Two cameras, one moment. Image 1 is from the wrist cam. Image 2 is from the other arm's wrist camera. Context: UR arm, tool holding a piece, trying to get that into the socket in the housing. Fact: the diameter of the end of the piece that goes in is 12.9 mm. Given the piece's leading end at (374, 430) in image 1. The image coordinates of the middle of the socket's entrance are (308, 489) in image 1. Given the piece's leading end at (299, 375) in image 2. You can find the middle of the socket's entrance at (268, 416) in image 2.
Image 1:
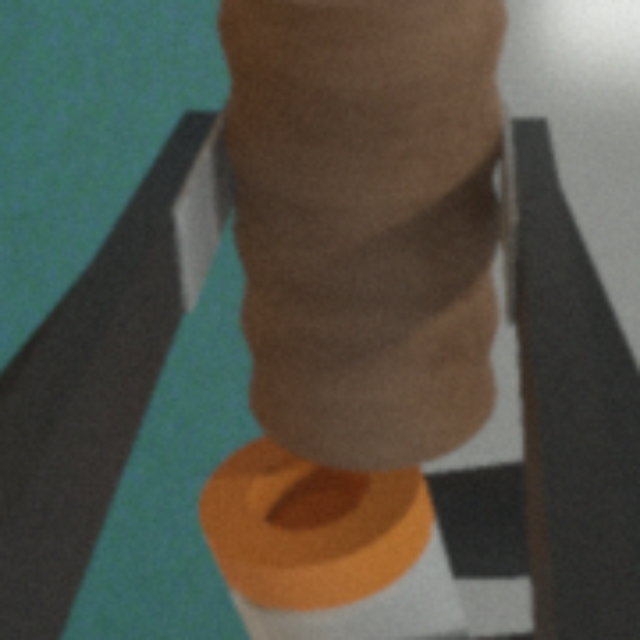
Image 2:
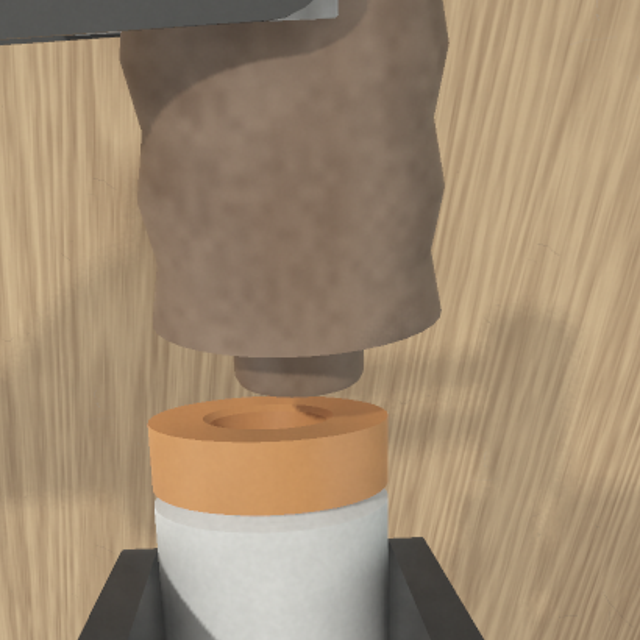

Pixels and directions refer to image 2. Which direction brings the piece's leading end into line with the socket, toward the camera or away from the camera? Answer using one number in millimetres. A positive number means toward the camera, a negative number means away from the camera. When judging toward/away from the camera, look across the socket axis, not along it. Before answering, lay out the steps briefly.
Image 2: tip at (299, 375), socket at (268, 416)
Image 1: tip at (374, 430), socket at (308, 489)
Let g be the gap along the axis, d the offset away from image 2's camera, and s the offset to the right in image 2
s ≈ 3.5 mm
In image 2 it looks 3.9 mm out along the axis: 0.98 g + 0.19 d = 3.9
In image 1 it looks 9.3 mm across the axis (right is positive): -0.93 d + 0.36 s = 9.3
Solving: g = 5.7 mm, d = -8.6 mm
Final answer: -8.6
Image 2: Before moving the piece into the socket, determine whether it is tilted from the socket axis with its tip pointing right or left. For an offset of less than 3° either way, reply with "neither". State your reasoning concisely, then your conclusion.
Tip at (299, 375)
30 mm back along its center line: (283, 37)
If it were straight, that would be at (289, 44)
The difference has a component of 6.9 px left
At about 11.41 px/mm, that's 6.9 / 11.41 = 0.6 mm
Its tail end leans asin(0.6 / 30) = 1° that way, so its tip points right
Final answer: neither
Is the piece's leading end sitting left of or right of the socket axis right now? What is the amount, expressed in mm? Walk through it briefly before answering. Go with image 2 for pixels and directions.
Tip at (299, 375), socket at (268, 416)
Gap along the axis ≈ 5.7 mm
Pushed straight in, it lands at (301, 431)
Its miss has a component of 32.4 px right
Scale that way ≈ 9.36 px/mm
Offset = 32.4 / 9.36 = 3.5 mm
Final answer: right, 3.5 mm
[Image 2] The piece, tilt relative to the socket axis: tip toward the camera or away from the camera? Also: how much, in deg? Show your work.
If it were straight, the piece would be seen about 82° from end-on
It's seen about 71° from end-on
Its tail end leans 82 - 71 = 11° toward the camera, so its tip points away from the camera
Final answer: away, 11°
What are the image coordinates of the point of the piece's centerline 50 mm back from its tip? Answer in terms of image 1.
(362, 33)
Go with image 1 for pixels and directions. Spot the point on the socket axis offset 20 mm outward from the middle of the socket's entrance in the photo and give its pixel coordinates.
(264, 358)
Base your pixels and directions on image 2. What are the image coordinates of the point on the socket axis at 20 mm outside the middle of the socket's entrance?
(260, 227)
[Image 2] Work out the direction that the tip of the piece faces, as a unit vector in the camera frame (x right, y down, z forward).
[0.04, 0.88, 0.47]
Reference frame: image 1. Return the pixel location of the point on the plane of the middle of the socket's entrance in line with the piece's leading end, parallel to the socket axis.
(384, 465)
